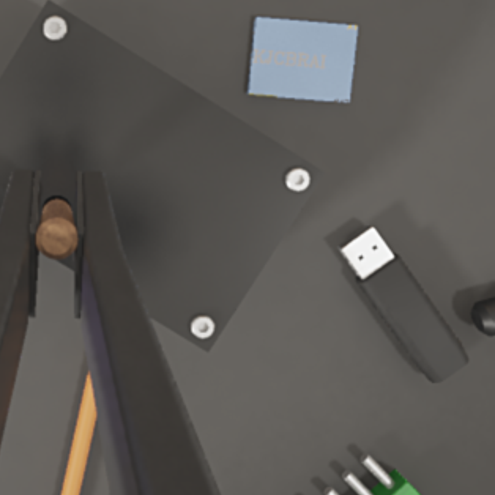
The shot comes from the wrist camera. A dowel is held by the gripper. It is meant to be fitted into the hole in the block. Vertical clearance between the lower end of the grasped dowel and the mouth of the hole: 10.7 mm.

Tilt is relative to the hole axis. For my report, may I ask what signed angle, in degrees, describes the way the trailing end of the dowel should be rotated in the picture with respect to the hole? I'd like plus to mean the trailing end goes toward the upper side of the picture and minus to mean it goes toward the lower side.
-6°

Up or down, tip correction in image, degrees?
Up 6°

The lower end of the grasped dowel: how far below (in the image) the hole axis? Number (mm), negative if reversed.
-0.8

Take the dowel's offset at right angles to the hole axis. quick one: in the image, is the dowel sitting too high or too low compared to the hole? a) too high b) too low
a

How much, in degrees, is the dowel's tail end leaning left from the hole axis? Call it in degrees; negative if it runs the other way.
0
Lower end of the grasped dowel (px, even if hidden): (57, 213)
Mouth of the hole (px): (56, 209)
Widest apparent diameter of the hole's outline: 29 px
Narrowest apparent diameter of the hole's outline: 28 px
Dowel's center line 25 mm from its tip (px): (57, 222)
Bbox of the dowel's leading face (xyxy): [46, 203, 67, 224]
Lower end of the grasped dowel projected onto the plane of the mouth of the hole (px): (57, 206)
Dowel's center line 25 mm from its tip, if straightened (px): (56, 234)
